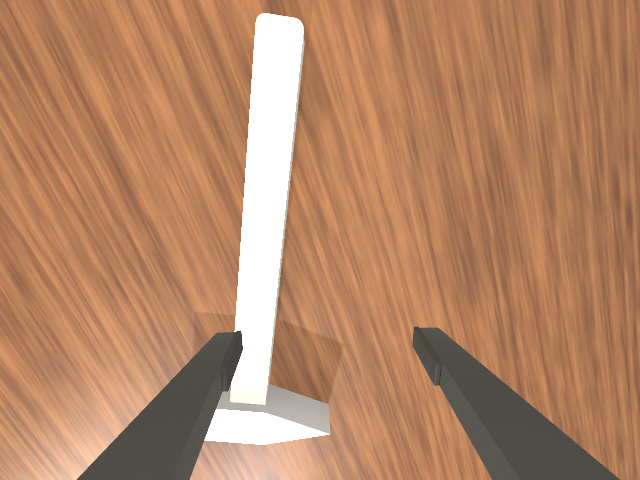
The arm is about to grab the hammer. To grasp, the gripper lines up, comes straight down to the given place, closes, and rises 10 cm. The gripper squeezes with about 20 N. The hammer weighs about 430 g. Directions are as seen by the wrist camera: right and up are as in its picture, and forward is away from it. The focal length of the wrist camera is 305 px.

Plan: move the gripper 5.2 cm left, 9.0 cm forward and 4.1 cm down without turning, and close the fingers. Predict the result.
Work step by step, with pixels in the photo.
Open fingertips: [196, 357] and [290, 355]
Their height above the table: 1.0 cm
Way in: clear.
The fingers overlap it by 0.9 cm from their tips.
Width at the pads: 2.2 cm
Once gripped, the pads press on it head-on.
Weight: about 430 g
Center of mass: [245, 391], 2.6 cm horizontally from the middle of where it's gripped
The pads can hold that.
Answer: It's held firmly, and lifts cleanly.
